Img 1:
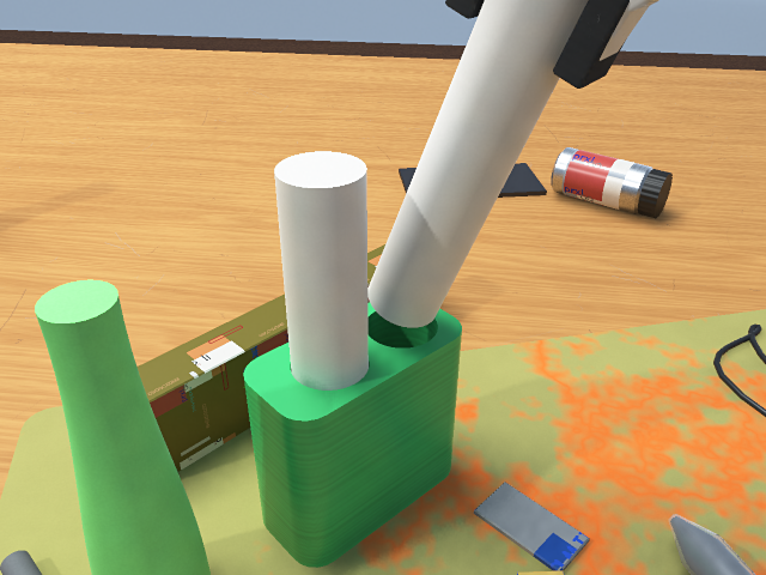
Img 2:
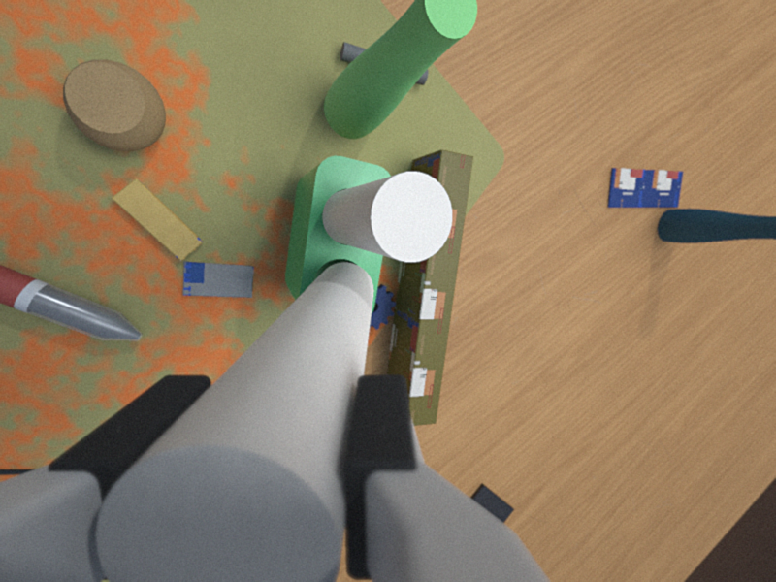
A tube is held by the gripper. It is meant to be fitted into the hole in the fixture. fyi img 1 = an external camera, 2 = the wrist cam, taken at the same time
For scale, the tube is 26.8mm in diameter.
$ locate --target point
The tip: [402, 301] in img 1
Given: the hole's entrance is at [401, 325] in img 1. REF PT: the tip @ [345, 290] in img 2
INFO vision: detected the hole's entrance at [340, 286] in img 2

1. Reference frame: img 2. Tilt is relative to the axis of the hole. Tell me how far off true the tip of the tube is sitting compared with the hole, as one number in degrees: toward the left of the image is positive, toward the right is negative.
-20°
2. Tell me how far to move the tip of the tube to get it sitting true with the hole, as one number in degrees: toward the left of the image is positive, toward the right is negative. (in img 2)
20°
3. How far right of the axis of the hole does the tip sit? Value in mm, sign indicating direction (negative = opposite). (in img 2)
0.0
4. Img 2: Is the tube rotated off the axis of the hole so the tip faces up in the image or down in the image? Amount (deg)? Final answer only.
Up, 1°
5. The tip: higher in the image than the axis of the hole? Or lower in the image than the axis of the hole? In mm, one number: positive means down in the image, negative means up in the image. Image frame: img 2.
0.0
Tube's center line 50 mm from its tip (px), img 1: [450, 196]
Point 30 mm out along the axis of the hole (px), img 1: [403, 256]
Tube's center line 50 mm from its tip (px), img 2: [329, 322]
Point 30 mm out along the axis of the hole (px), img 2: [356, 298]
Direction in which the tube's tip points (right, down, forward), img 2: [0.00, -0.20, 0.98]
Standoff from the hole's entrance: 11.0 mm
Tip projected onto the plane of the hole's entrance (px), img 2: [340, 286]
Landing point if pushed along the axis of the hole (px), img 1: [401, 325]
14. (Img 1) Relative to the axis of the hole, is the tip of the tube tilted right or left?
Left
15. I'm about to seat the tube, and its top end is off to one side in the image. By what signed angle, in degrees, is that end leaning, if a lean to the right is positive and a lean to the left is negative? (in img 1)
17°
